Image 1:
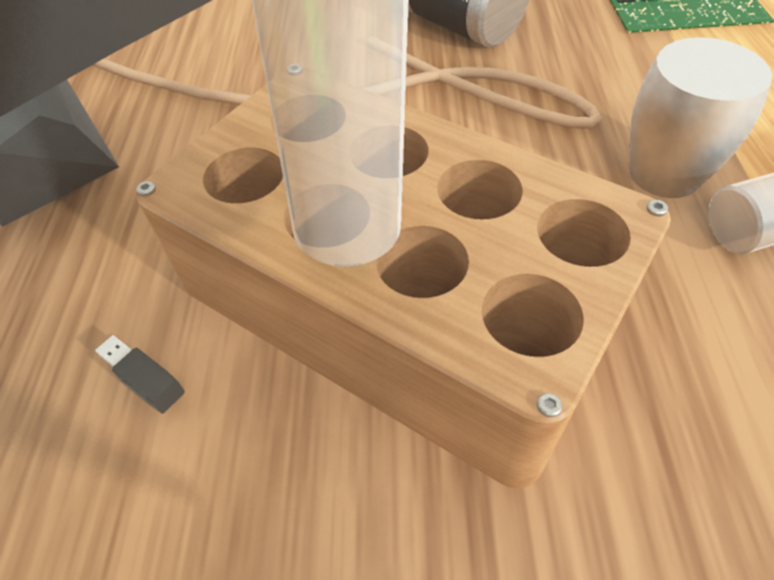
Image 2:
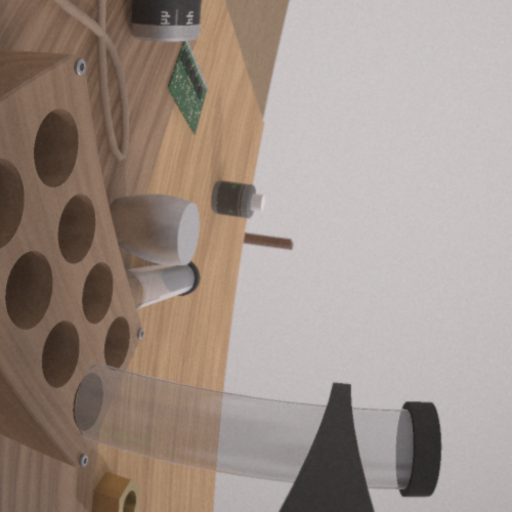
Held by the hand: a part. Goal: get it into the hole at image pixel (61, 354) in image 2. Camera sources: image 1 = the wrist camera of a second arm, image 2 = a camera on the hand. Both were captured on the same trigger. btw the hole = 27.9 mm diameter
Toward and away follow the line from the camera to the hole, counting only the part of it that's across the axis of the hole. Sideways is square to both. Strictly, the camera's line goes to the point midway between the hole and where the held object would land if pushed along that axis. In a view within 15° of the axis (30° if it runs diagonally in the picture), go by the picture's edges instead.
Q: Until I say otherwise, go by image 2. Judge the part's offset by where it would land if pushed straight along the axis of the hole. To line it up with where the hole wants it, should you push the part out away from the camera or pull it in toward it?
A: Push out
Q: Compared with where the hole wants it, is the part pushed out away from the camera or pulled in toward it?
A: Pulled in
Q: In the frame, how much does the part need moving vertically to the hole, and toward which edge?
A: 12.9 mm, toward the top edge
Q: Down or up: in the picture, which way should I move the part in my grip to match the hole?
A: up
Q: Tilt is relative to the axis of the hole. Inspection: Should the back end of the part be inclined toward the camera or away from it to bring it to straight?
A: The back end should be inclined 2° toward the camera.
